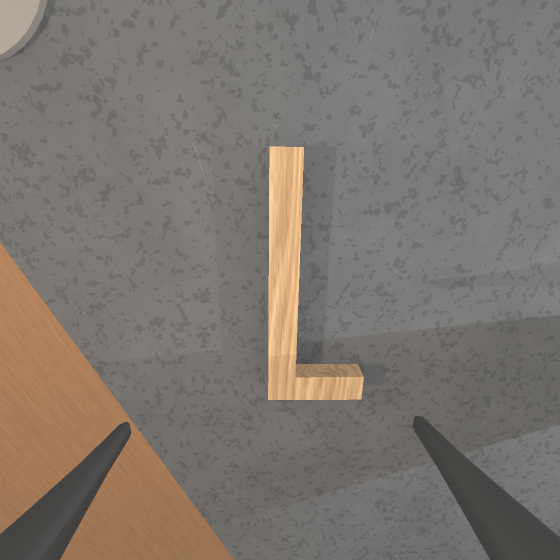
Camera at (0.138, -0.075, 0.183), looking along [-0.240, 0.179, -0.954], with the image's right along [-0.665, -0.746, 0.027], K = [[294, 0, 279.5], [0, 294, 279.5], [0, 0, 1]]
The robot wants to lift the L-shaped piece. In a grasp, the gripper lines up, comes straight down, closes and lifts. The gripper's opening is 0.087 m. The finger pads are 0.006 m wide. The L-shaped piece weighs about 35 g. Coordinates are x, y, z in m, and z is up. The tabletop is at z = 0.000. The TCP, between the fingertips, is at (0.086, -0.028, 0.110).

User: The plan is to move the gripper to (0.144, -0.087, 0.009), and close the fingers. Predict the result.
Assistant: It's held firmly, and lifts cleanly.

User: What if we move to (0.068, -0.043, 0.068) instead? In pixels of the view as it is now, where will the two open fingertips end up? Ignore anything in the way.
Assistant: (226, 361) and (419, 357)

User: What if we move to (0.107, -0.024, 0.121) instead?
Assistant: (34, 422) and (374, 415)

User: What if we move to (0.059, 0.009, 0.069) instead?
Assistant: (164, 437) and (343, 433)

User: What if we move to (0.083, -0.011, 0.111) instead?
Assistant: (102, 466) and (377, 459)

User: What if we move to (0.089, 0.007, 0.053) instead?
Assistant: (131, 376) and (302, 373)

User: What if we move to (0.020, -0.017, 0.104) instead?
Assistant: (254, 531) and (476, 524)
